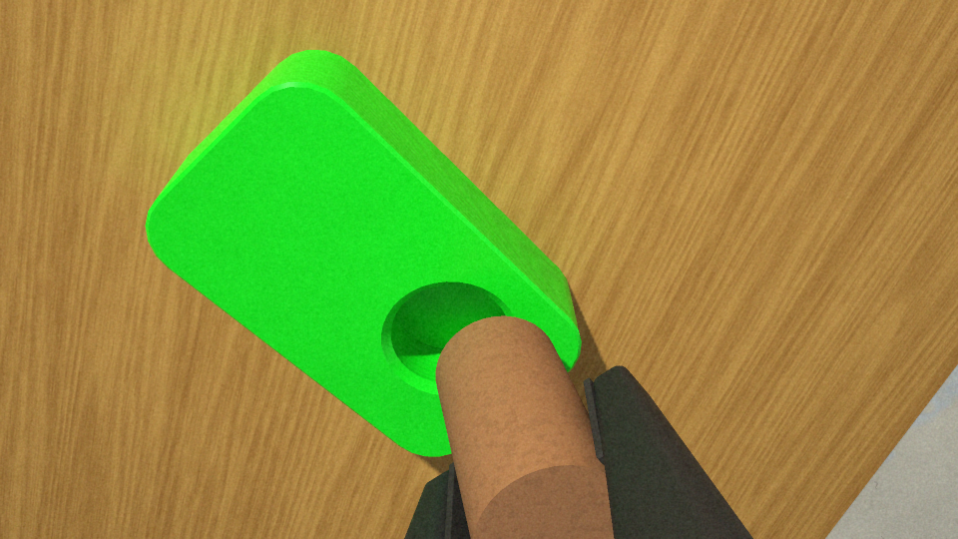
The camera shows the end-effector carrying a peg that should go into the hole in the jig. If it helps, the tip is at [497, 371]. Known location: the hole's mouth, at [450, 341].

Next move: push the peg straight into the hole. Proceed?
No. Swing the peg's tail end 8° left and 6° away from the camera, pivoting on its tip. Shift the peg 10 mm left and 1 mm towards the camera. Then slide it straight in.
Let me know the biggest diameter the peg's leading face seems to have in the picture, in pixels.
124
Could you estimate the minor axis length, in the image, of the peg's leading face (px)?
105
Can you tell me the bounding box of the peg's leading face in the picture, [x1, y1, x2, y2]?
[435, 316, 557, 423]
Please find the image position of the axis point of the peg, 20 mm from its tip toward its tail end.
[516, 426]
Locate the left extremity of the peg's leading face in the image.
[435, 378]
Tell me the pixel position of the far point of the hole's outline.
[452, 388]
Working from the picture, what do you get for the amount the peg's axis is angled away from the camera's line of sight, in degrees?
32
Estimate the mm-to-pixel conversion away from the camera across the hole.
3.8
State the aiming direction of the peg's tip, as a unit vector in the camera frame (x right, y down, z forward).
[-0.17, -0.40, 0.90]
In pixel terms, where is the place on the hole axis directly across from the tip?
[450, 370]
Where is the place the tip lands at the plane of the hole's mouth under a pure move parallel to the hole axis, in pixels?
[495, 342]
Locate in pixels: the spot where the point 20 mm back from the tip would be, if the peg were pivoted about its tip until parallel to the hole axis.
[501, 436]
